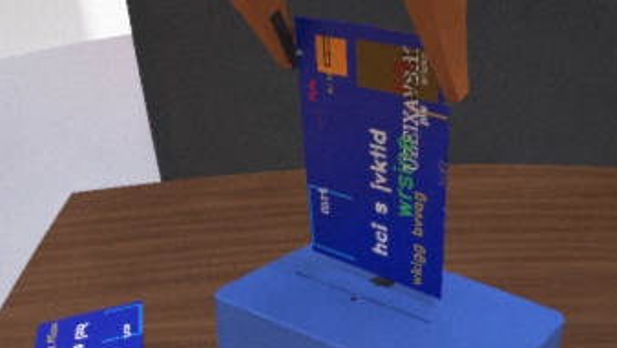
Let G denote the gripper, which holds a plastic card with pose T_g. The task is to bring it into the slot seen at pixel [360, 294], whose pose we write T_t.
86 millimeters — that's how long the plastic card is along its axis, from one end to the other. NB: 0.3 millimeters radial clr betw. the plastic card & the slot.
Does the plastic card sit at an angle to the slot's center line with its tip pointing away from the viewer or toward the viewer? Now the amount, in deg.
7.8° away

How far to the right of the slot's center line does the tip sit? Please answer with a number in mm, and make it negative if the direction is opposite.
4

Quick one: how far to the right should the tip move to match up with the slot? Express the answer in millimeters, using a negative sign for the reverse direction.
-4

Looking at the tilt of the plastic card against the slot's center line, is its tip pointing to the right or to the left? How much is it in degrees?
4.6° right

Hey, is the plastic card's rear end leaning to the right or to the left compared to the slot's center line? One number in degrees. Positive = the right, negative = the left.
-4.6

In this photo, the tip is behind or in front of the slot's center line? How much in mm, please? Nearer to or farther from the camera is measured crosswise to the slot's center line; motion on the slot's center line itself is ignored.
7 mm behind

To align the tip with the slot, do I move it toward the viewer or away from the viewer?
toward

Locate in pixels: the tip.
(373, 273)

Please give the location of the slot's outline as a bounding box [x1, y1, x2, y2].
[298, 272, 429, 321]

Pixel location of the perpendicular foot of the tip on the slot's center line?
(361, 280)

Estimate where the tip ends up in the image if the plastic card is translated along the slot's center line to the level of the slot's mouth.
(372, 287)
